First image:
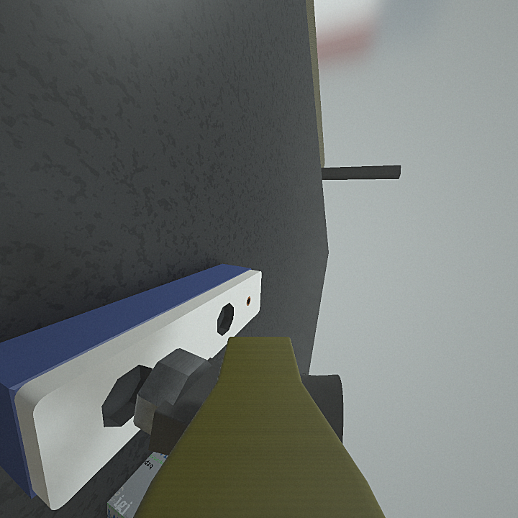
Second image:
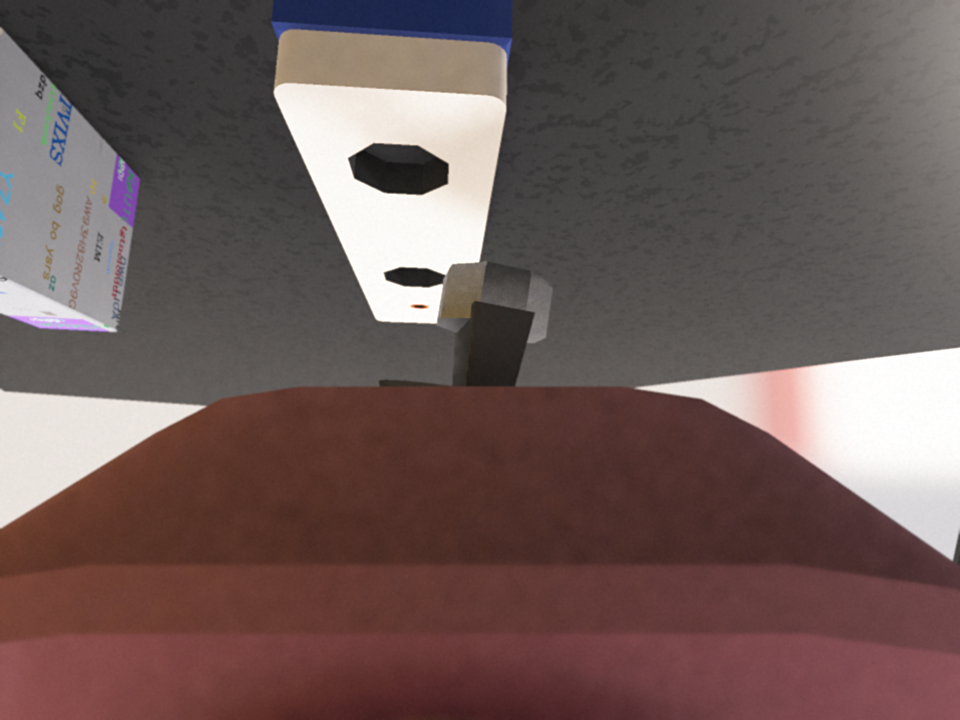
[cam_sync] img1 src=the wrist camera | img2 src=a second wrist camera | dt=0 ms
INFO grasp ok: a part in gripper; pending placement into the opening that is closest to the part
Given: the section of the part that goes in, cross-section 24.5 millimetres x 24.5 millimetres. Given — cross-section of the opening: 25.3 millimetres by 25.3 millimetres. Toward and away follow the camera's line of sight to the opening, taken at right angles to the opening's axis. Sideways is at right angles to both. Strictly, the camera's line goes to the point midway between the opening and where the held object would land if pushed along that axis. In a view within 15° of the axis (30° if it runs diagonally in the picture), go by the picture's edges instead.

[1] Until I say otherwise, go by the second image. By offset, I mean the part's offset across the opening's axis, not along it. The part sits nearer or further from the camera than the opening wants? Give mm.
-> Nearer, 9 mm.

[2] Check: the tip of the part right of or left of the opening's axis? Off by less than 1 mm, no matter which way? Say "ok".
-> Right

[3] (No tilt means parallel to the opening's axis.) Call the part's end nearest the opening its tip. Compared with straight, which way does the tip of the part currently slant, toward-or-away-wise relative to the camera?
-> Toward the camera

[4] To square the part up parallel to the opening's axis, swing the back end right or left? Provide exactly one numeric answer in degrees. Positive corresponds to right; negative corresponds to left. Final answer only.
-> 7

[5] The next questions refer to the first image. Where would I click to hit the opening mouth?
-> (130,394)

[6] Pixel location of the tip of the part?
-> (162,384)

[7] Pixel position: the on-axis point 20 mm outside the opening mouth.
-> (162,411)

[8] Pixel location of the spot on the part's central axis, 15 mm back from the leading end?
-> (197,402)

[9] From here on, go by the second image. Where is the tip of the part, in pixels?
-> (497,278)

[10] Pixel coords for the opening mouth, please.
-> (399,171)

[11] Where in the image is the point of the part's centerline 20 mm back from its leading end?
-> (484,361)

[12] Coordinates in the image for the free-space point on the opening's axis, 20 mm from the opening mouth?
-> (396,244)

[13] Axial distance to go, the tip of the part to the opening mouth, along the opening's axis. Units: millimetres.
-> 31 mm

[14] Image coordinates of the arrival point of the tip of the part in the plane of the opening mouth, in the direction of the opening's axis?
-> (499,158)

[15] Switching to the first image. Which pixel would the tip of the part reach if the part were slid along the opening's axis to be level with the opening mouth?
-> (107,358)
